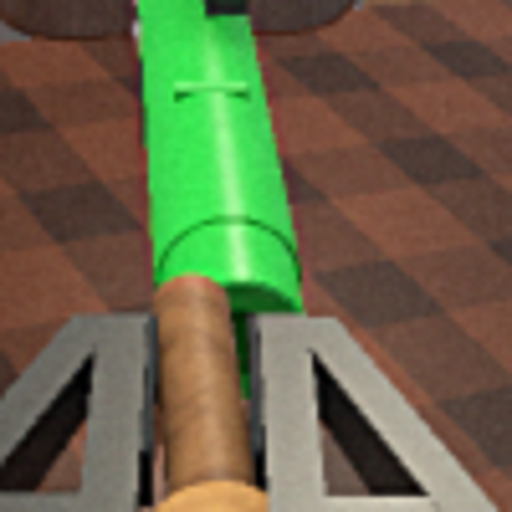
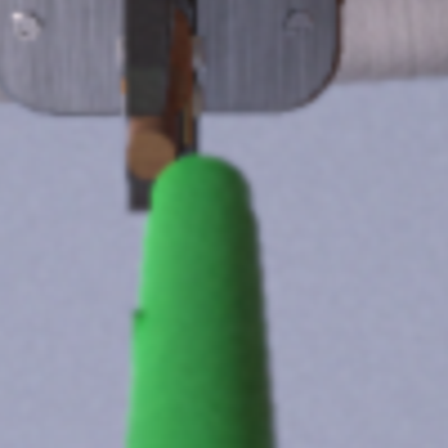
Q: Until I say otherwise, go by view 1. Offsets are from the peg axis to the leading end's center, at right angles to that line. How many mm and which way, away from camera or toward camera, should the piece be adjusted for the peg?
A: 6 mm toward the camera.
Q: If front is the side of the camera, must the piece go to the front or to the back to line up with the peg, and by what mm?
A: To the front, 6 mm.
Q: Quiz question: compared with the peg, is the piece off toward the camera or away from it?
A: Away from it
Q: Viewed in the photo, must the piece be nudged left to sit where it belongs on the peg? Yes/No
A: Yes
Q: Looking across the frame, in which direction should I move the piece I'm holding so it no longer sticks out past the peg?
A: To the left.
